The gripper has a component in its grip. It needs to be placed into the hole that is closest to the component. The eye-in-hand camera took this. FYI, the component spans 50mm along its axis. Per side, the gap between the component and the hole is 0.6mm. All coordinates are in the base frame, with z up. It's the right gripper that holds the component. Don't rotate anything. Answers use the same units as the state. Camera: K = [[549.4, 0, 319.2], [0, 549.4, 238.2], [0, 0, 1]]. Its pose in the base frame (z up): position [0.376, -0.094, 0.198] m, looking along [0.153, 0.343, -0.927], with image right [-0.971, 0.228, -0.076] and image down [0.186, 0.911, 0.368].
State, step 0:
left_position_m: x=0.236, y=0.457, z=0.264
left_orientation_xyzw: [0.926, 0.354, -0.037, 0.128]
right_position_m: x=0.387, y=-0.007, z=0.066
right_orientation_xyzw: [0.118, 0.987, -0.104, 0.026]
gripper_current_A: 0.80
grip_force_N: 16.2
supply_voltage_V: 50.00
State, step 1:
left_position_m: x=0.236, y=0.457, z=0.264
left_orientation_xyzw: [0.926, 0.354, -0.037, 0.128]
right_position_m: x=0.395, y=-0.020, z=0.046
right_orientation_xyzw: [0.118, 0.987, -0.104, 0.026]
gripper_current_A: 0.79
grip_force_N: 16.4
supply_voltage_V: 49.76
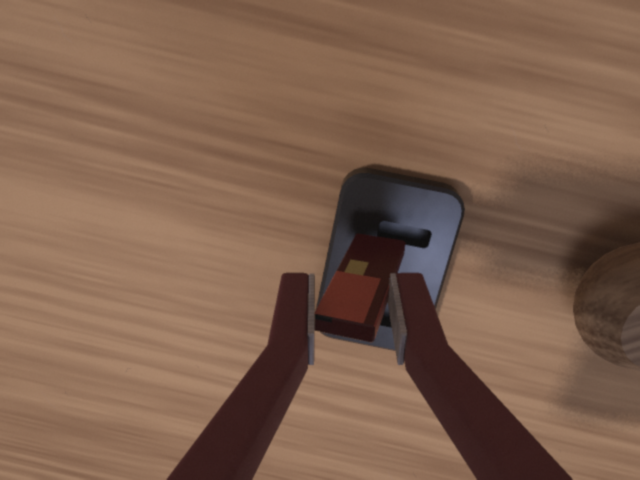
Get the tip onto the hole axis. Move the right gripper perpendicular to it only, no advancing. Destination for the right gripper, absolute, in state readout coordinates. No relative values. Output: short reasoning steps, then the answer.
Now at x=0.395, y=-0.020, z=0.046
Move by x=-0.009, y=0.001, z=0.000
x: 0.395 - 0.009 = 0.386
y: -0.020 + 0.001 = -0.019
z: 0.046 + 0.000 = 0.046
So: x=0.386, y=-0.019, z=0.046
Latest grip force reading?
16.4 N
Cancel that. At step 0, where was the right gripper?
x=0.387, y=-0.007, z=0.066
